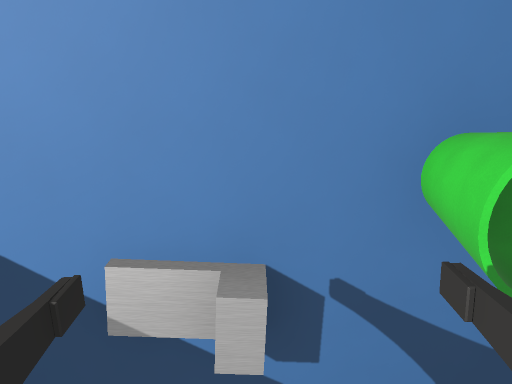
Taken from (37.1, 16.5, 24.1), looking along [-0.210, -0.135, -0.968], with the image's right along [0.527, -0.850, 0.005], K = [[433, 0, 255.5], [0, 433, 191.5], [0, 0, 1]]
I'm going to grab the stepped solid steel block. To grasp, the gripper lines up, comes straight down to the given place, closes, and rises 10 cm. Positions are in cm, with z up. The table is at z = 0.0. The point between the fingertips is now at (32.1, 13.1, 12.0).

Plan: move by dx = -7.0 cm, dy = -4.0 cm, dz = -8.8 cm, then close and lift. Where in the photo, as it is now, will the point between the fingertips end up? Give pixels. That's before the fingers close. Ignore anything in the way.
(252, 345)

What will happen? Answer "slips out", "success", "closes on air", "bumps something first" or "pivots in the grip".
success

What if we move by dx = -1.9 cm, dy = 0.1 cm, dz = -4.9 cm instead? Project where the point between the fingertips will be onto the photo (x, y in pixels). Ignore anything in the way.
(232, 265)

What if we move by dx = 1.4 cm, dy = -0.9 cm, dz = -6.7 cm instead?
(292, 200)

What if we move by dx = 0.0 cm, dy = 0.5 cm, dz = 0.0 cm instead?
(247, 274)

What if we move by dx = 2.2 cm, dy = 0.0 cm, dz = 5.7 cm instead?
(336, 333)

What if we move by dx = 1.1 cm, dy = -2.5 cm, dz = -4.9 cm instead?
(324, 238)

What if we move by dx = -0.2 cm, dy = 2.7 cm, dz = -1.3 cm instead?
(187, 230)
